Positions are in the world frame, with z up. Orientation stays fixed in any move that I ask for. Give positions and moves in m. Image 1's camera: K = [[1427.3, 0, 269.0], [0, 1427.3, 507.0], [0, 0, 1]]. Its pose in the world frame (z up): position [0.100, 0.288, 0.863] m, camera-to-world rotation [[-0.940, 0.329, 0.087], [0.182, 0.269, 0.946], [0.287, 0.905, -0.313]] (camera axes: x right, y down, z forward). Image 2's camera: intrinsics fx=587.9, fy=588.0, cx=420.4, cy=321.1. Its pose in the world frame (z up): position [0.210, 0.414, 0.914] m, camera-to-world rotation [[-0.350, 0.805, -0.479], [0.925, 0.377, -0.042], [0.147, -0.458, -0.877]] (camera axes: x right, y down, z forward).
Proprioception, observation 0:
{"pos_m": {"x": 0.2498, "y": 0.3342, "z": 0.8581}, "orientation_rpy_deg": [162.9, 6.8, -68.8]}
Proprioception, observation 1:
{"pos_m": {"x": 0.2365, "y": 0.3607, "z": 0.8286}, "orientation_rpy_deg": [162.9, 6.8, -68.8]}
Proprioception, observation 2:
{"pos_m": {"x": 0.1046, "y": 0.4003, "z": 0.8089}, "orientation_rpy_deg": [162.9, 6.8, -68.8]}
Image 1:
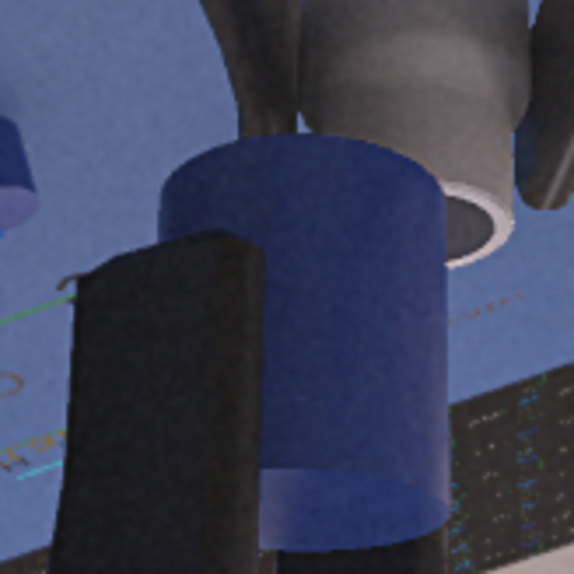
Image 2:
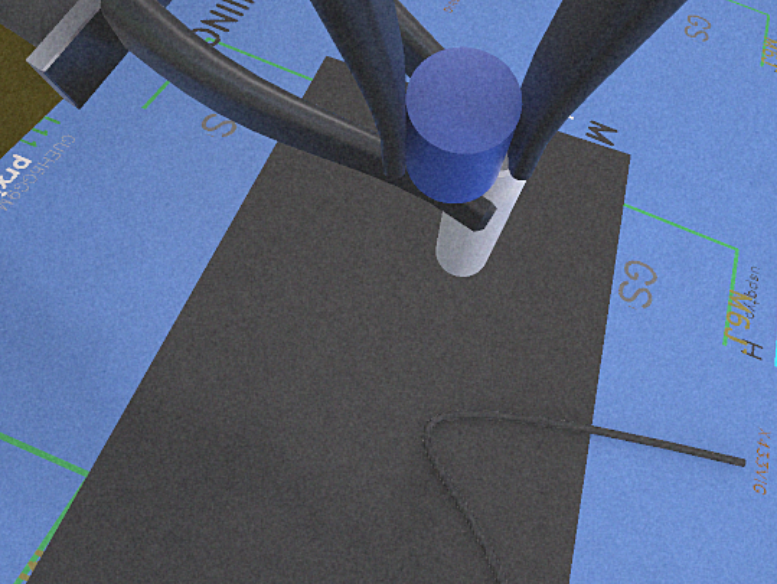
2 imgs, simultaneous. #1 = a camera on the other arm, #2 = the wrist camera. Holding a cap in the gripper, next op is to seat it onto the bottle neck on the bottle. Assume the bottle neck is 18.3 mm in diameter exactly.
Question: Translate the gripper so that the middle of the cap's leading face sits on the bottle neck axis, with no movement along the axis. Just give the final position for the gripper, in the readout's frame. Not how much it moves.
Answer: {"x": 0.0961, "y": 0.4094, "z": 0.8117}
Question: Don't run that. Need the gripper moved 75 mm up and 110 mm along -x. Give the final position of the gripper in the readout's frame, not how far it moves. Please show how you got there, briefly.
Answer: Now at {"x": 0.1046, "y": 0.4003, "z": 0.8089}
Move by {"x": -0.1100, "y": 0.0000, "z": 0.0750}
x: 0.1046 - 0.1100 = -0.0054
y: 0.4003 + 0.0000 = 0.4003
z: 0.8089 + 0.0750 = 0.8839
Final answer: {"x": -0.0054, "y": 0.4003, "z": 0.8839}
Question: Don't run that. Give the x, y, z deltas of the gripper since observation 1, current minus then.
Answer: {"x": -0.1319, "y": 0.0396, "z": -0.0197}
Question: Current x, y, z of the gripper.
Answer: {"x": 0.1046, "y": 0.4003, "z": 0.8089}
